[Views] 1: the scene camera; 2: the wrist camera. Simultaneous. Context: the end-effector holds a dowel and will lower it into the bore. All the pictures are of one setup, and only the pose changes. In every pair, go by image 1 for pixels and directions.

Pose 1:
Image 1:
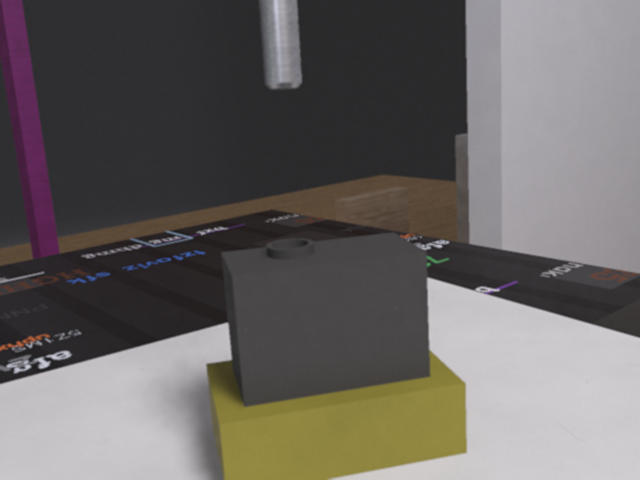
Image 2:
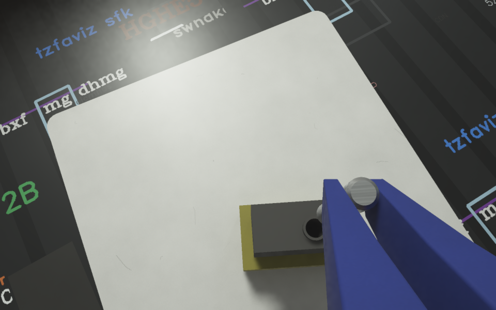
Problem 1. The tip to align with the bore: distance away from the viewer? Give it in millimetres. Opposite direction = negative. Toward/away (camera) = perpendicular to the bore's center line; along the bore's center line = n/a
-0.2
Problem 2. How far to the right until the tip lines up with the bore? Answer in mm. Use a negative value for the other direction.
-1.9

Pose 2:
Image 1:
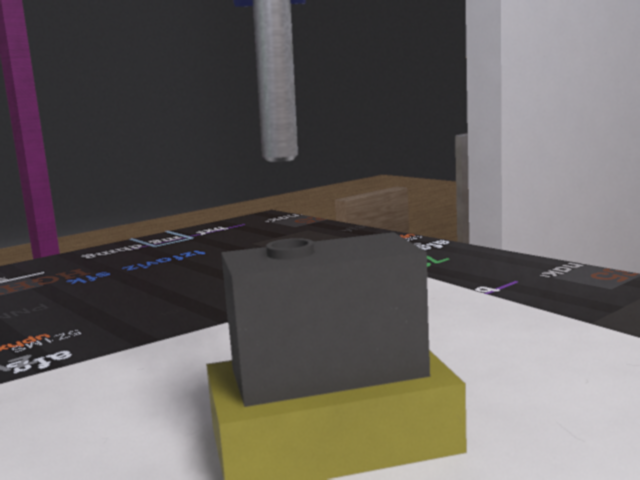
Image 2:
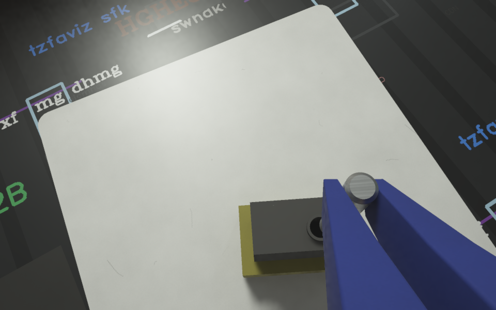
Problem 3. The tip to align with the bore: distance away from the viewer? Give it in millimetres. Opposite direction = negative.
-4.6
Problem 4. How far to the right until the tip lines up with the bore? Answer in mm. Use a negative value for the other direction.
+1.3

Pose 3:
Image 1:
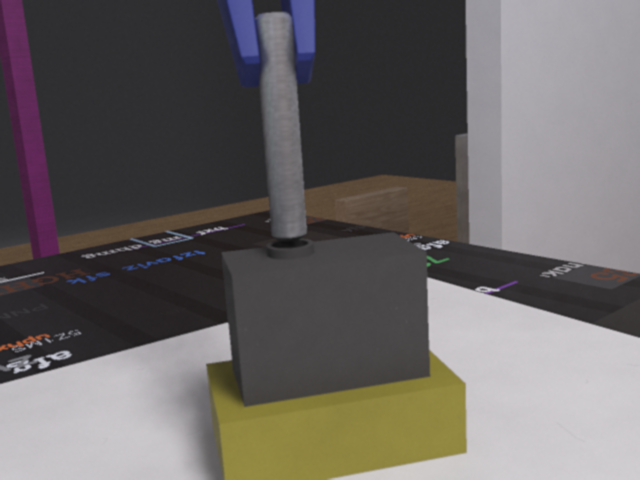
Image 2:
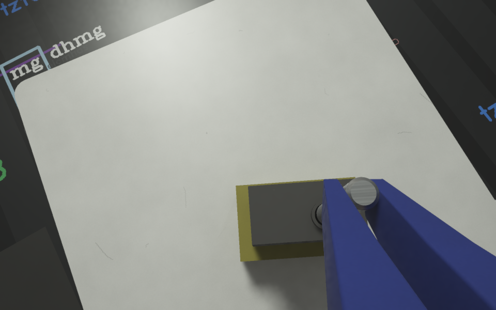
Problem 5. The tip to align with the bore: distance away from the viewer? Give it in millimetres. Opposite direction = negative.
0.0
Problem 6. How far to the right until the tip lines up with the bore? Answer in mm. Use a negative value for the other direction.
0.0

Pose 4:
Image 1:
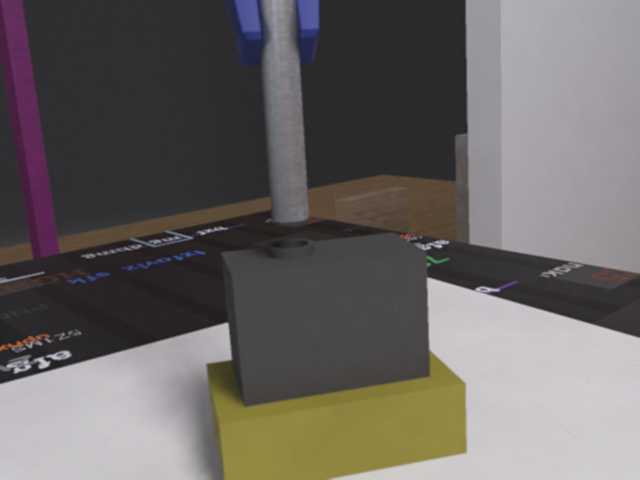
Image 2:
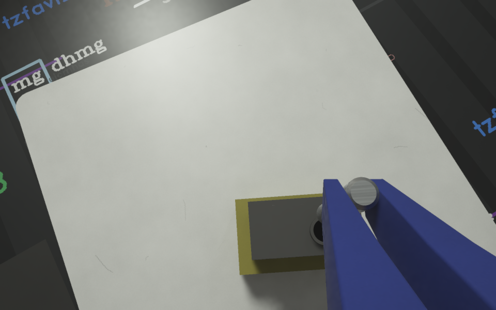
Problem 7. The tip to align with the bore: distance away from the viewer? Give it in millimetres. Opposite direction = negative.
+8.5
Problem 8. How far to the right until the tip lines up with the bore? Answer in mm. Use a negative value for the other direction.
-0.8

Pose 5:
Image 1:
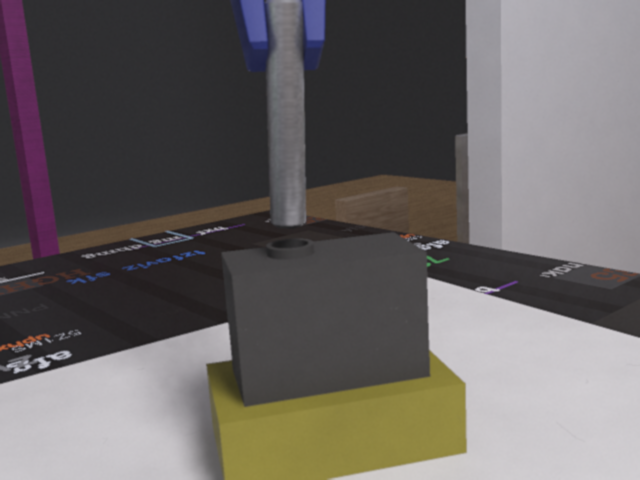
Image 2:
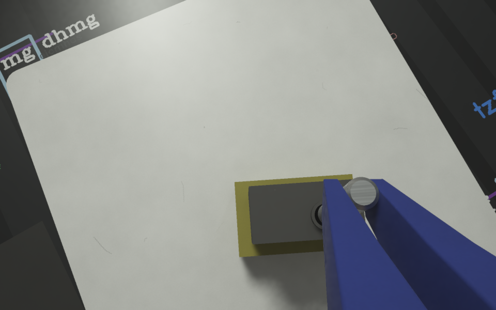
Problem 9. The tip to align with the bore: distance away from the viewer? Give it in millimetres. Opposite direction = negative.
0.0
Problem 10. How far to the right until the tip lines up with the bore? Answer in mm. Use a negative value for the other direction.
+0.1

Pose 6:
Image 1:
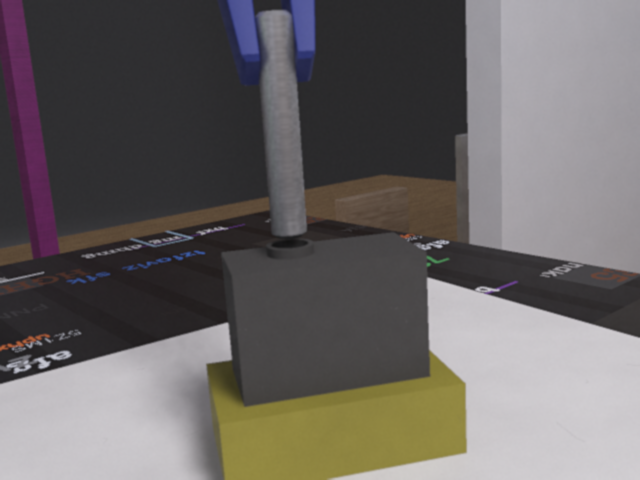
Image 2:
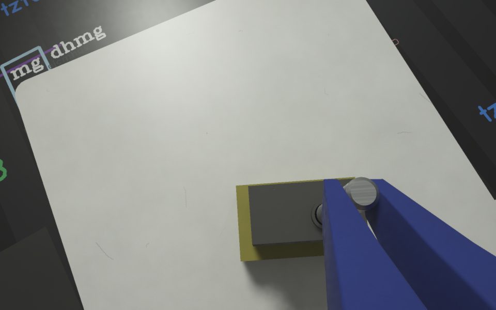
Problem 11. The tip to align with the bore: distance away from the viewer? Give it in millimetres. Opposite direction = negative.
-0.2
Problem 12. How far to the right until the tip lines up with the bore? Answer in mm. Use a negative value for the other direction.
-0.1
